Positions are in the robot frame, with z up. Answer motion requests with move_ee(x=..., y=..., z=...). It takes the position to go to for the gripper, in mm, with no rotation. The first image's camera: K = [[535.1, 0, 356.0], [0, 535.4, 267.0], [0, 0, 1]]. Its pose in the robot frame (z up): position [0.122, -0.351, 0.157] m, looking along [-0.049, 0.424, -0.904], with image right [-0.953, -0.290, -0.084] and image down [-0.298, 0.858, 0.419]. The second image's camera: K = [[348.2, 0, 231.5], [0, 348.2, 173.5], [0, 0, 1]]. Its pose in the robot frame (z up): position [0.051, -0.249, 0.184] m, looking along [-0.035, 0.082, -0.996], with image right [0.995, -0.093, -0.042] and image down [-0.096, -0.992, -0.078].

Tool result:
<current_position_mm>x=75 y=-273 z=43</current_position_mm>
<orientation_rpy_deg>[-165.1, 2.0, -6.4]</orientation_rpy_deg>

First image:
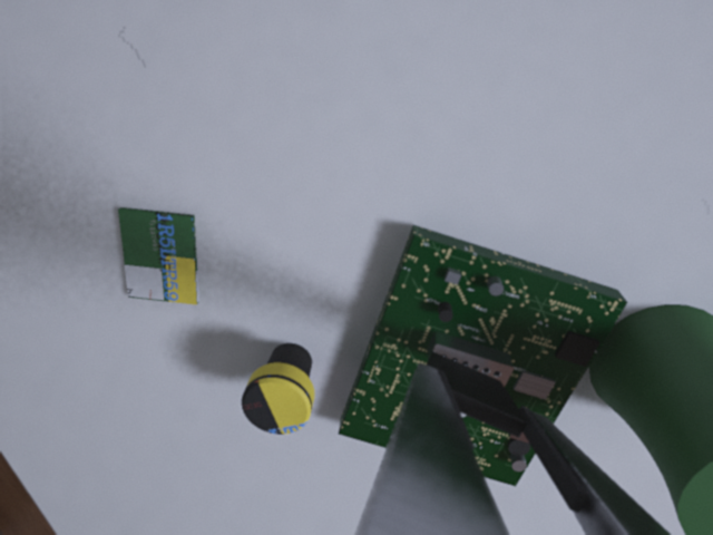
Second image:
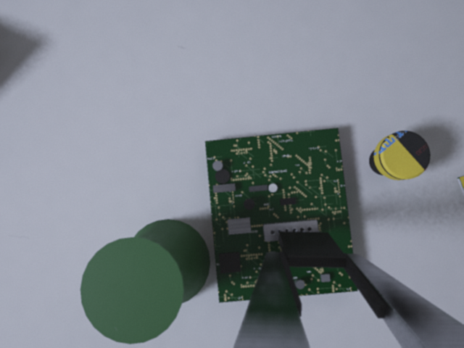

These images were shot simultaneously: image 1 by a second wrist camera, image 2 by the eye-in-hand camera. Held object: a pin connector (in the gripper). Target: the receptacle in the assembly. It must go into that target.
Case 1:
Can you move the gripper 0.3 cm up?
move_ee(x=75, y=-273, z=46)
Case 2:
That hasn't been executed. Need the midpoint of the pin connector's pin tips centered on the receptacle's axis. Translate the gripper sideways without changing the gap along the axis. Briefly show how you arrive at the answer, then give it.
Now at x=75 y=-273 z=43
Move by x=-4 y=0 z=0
x: 75 - 4 = 71
y: -273 + 0 = -273
z: 43 + 0 = 43
Final answer: move_ee(x=71, y=-273, z=43)
